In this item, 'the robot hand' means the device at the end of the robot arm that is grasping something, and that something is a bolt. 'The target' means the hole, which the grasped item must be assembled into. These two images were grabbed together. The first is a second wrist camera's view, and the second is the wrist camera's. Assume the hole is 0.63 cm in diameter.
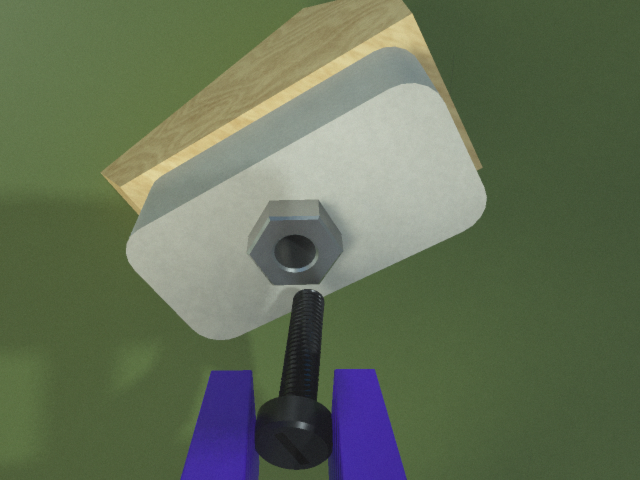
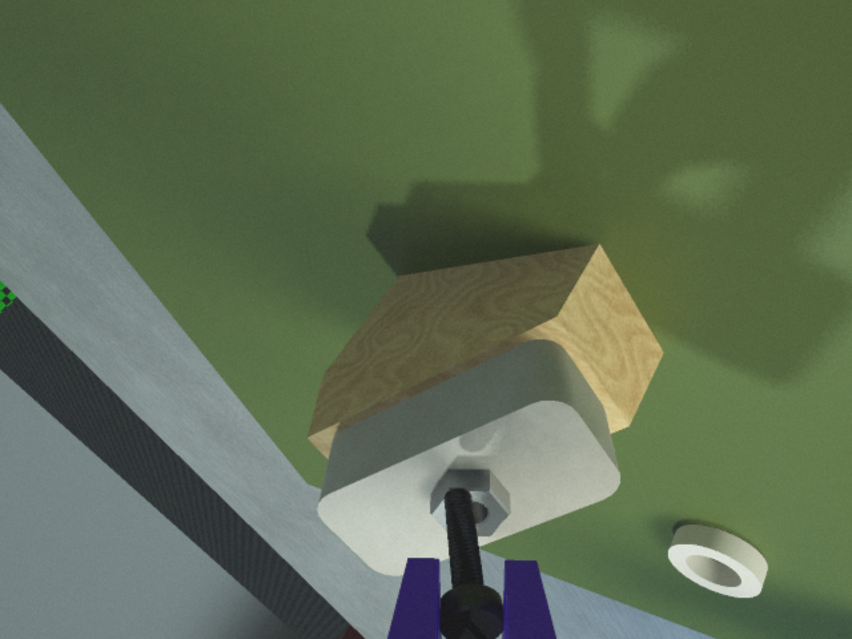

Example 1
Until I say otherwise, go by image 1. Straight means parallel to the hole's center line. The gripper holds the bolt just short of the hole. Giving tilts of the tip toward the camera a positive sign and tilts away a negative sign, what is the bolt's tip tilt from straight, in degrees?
+1.9°

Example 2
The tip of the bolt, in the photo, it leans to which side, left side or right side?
right

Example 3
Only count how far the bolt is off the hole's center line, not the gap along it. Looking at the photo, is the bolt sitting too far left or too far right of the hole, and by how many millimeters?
Too far right, 2 mm

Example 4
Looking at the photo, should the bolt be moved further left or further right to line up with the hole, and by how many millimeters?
Further left, 2 mm

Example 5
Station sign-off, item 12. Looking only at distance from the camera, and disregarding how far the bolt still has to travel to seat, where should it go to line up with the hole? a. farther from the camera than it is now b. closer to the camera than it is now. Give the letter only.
b

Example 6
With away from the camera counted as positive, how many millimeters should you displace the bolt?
-7 mm
